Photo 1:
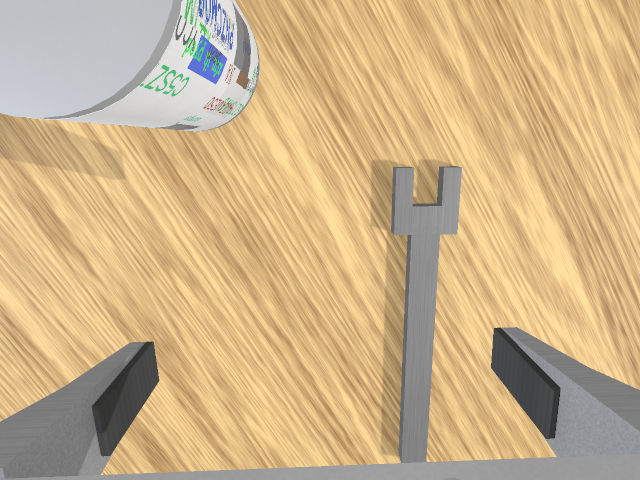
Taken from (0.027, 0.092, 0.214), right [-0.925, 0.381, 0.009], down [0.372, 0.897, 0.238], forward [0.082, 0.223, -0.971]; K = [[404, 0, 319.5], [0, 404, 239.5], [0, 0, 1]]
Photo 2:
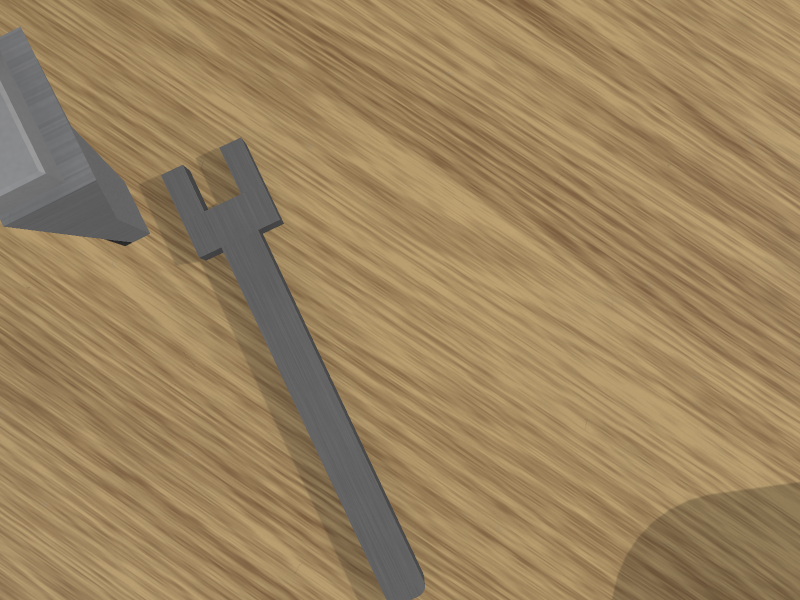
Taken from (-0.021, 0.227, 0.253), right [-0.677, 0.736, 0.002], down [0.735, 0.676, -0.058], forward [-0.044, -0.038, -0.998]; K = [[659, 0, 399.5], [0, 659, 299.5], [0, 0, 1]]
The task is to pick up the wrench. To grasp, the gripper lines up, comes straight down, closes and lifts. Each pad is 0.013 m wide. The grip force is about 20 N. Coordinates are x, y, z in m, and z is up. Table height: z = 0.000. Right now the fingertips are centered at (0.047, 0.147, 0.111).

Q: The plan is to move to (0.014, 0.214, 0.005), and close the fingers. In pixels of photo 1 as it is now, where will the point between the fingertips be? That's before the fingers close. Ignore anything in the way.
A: (419, 337)

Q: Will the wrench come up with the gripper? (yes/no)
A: yes

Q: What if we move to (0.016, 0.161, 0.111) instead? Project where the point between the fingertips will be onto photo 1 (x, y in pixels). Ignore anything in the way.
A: (443, 357)

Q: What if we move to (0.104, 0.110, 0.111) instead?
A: (81, 313)

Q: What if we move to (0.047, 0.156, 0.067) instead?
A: (330, 316)

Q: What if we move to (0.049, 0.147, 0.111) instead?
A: (316, 357)

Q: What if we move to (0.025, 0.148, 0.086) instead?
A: (384, 298)

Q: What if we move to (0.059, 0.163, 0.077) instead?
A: (308, 355)

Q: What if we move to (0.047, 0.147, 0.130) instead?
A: (326, 395)
